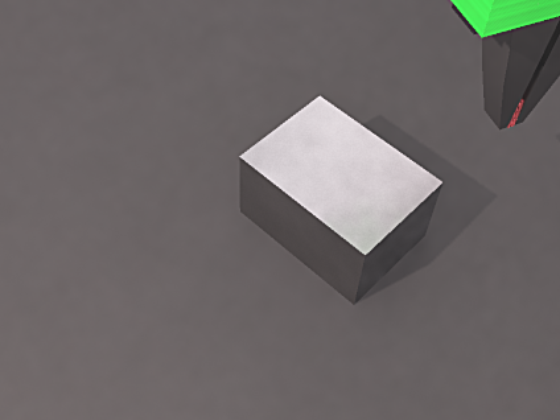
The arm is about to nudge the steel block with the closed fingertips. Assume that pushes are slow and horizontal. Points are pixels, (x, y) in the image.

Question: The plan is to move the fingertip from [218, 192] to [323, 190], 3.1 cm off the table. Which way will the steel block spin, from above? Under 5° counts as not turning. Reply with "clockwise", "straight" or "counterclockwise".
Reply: clockwise
